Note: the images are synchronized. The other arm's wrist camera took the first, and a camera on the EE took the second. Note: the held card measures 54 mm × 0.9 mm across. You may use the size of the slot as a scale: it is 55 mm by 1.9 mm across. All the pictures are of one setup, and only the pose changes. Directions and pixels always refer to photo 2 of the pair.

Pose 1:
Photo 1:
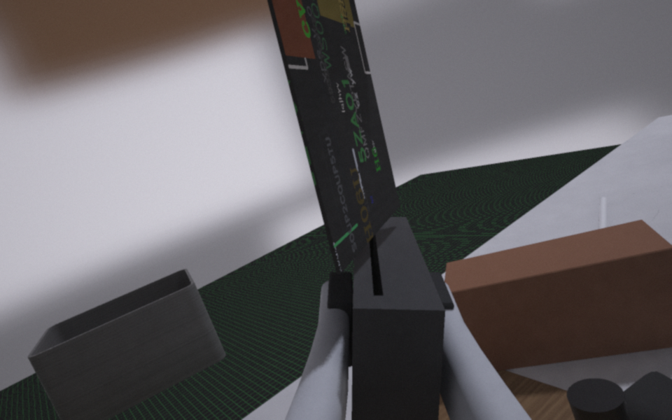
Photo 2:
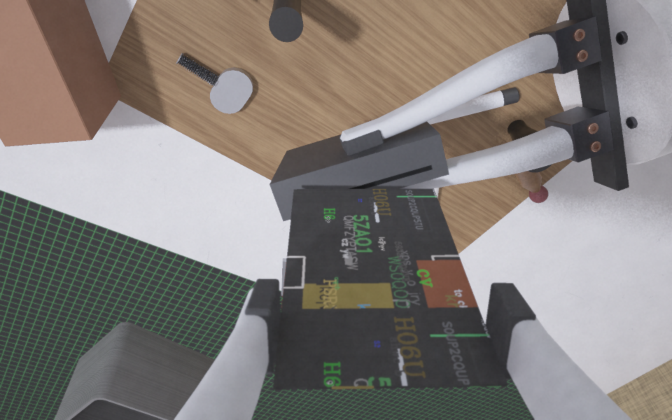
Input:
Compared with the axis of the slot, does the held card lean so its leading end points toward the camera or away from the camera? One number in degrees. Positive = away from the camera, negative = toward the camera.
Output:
-14
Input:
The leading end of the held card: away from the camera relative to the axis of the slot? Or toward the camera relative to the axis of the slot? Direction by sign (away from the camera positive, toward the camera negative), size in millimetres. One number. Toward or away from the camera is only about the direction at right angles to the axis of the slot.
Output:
0
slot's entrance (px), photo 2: (363, 186)
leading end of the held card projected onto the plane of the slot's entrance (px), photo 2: (363, 186)

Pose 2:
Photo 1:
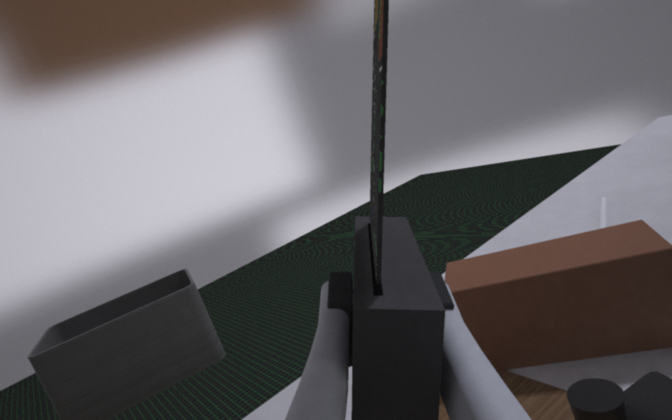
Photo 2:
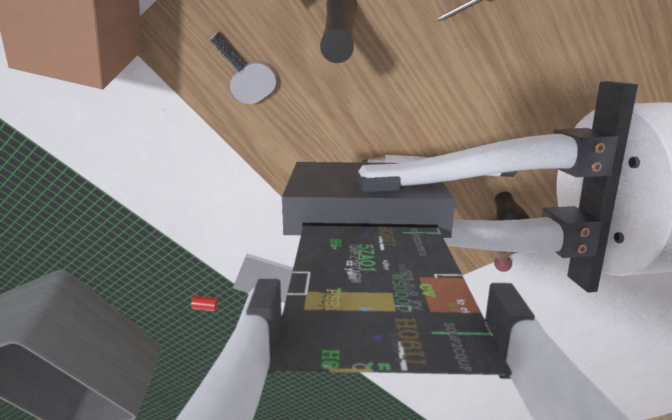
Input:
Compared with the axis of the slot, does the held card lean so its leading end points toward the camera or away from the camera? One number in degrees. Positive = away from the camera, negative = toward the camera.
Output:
0
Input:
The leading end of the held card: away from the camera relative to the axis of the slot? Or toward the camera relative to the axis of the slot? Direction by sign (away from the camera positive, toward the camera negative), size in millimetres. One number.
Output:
0
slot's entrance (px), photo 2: (370, 225)
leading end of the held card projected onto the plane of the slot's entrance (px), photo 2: (370, 225)
